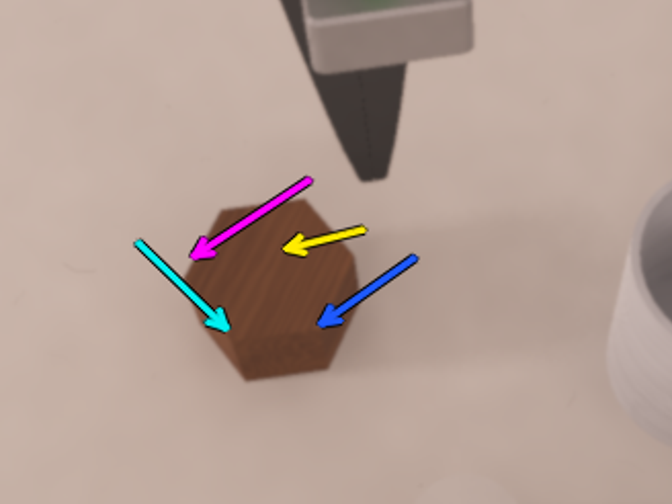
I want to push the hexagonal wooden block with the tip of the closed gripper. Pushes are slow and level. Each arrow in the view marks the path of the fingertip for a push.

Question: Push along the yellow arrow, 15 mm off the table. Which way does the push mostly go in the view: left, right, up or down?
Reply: left

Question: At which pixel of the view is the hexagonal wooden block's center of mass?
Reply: (275, 290)

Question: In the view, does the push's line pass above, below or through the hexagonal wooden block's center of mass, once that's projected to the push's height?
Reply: Above it

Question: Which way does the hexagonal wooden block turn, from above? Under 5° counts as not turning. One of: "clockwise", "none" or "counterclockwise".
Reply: counterclockwise
